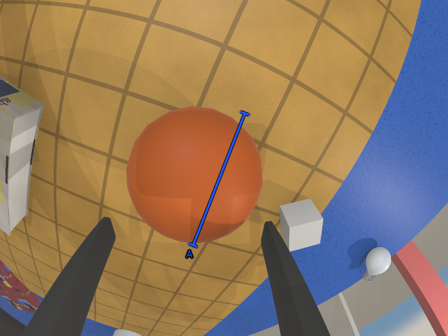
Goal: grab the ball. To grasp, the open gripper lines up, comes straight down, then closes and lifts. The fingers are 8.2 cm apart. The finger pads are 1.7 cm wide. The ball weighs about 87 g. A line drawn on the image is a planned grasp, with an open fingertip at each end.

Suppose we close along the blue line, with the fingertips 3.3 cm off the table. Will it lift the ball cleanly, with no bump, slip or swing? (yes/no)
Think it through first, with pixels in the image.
Open fingertips: (193, 245) and (244, 113)
Way in: clear.
The fingers overlap it by 3.2 cm from their tips.
Width at the pads: 6.3 cm
Once gripped, the pads press on it about 15° from head-on.
Weight: about 87 g
Center of mass: (194, 174), 1.2 cm horizontally from the middle of where it's gripped
The pads can hold that.
Answer: yes
